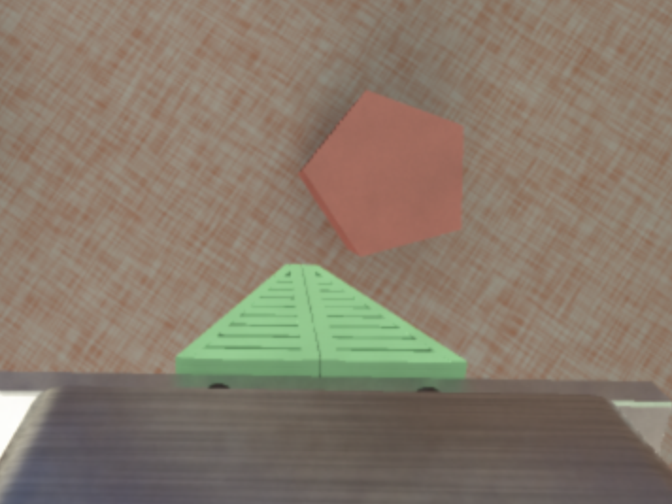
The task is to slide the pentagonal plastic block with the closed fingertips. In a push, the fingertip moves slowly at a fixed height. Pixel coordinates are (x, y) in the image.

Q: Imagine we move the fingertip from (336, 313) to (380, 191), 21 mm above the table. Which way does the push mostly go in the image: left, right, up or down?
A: up

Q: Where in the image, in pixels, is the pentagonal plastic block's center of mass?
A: (381, 175)

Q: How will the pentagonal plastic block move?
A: It slides along with almost no turn.
